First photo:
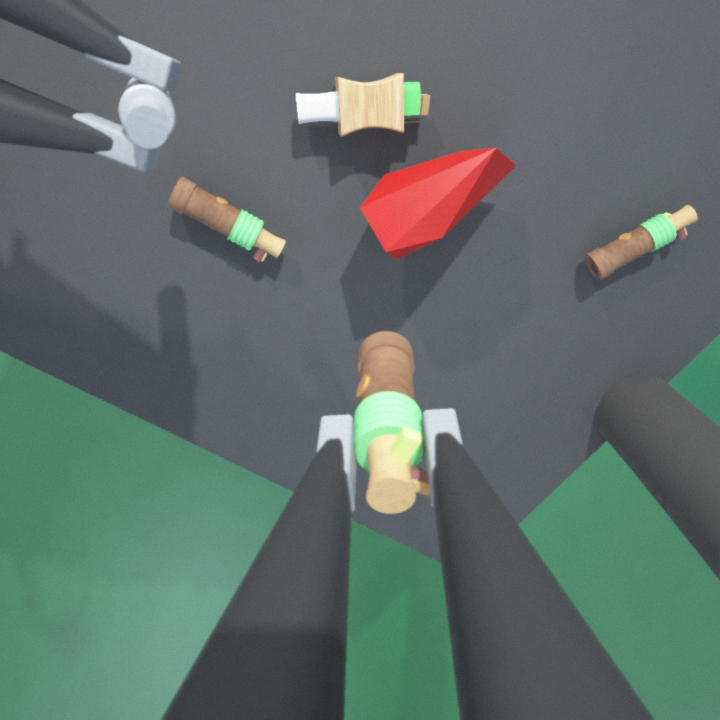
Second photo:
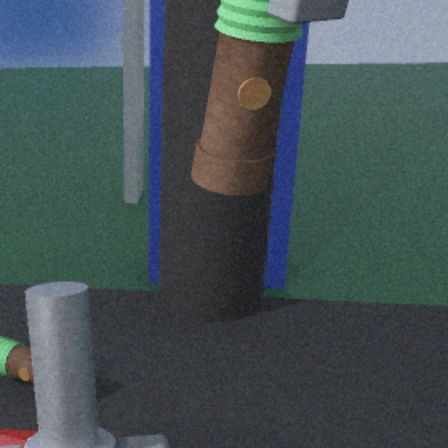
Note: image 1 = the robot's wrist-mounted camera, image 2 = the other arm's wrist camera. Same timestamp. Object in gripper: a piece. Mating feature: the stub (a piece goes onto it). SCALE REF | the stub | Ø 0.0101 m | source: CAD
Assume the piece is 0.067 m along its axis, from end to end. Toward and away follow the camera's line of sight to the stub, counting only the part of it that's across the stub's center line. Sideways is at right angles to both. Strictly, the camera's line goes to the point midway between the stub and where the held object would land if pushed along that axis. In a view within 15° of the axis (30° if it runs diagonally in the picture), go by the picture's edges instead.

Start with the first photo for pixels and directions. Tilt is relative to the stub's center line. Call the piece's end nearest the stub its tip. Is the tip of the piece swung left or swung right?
It's swung right.

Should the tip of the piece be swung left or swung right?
It should be swung left.

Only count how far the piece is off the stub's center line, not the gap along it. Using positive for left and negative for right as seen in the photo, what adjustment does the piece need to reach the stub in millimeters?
+25.2 mm

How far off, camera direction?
97.0 mm too far from the camera.

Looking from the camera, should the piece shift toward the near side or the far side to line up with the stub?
Near side
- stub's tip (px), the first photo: (147,127)
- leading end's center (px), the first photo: (385,354)
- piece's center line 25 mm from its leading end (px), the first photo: (387,396)
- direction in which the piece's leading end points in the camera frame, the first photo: [0.02, -0.53, 0.85]
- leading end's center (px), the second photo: (228,180)
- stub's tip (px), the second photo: (56,289)
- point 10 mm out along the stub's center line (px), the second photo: (51,226)
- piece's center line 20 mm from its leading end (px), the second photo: (243,102)
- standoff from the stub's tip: 3.2 mm
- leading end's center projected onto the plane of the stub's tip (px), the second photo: (228,193)
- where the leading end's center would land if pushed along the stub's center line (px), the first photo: (382,350)

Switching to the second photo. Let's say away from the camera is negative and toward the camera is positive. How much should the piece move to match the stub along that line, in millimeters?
+94.2 mm
